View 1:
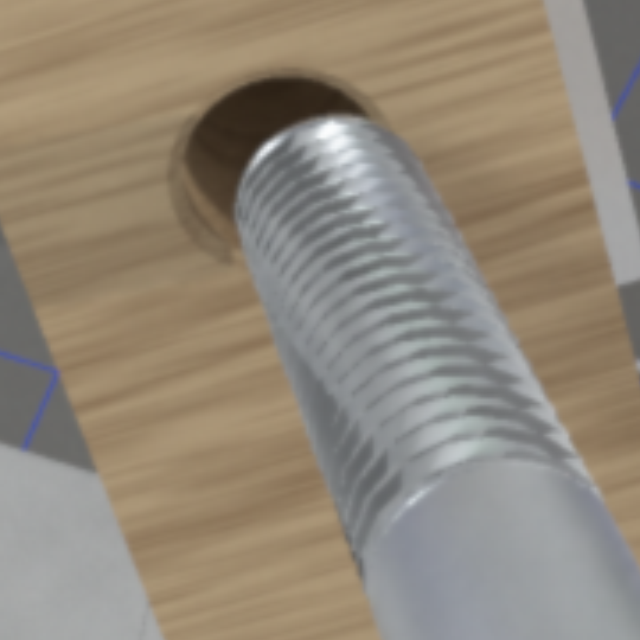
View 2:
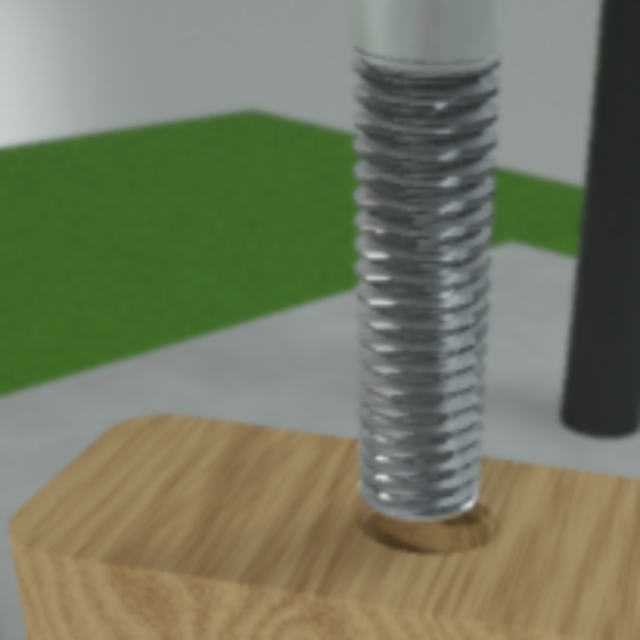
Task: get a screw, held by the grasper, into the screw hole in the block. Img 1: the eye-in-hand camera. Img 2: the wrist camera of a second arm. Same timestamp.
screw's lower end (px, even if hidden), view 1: (329, 200)
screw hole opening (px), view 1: (284, 175)
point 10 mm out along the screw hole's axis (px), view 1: (293, 219)
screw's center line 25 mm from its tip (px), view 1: (382, 320)
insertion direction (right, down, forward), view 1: [-0.01, -0.46, 0.89]
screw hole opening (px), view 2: (427, 521)
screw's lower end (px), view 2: (419, 494)
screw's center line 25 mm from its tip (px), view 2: (421, 344)
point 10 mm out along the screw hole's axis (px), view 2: (430, 465)
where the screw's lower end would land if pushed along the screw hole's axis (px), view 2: (417, 530)
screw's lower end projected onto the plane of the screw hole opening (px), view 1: (322, 172)
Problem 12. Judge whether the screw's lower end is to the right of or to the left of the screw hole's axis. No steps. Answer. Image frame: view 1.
right
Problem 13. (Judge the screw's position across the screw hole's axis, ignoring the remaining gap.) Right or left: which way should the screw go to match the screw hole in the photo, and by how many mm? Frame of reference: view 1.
Left, 4 mm
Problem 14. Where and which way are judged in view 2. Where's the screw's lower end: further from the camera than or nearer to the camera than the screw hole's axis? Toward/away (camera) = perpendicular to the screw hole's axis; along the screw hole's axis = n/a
nearer
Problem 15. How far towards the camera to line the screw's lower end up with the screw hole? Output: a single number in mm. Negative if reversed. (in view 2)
-4
